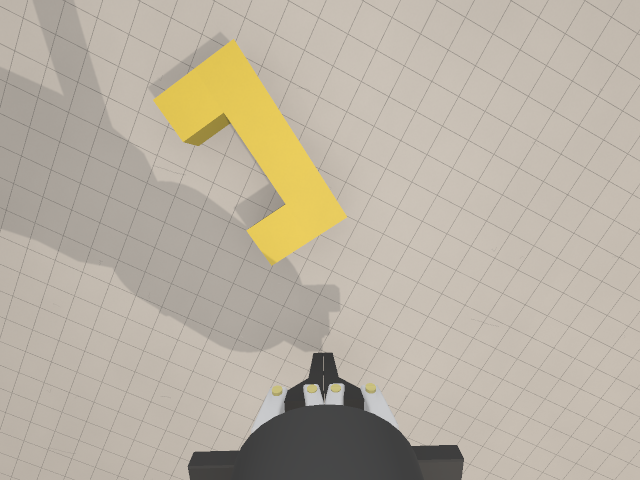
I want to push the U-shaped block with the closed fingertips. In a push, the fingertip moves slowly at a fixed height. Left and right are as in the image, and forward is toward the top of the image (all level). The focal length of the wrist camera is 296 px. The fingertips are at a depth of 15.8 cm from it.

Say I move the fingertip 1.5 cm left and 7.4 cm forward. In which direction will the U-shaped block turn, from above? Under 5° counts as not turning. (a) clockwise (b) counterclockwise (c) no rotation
c

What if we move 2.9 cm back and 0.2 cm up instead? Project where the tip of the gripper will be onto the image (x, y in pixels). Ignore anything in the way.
(323, 412)

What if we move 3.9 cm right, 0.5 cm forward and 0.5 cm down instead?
(393, 346)
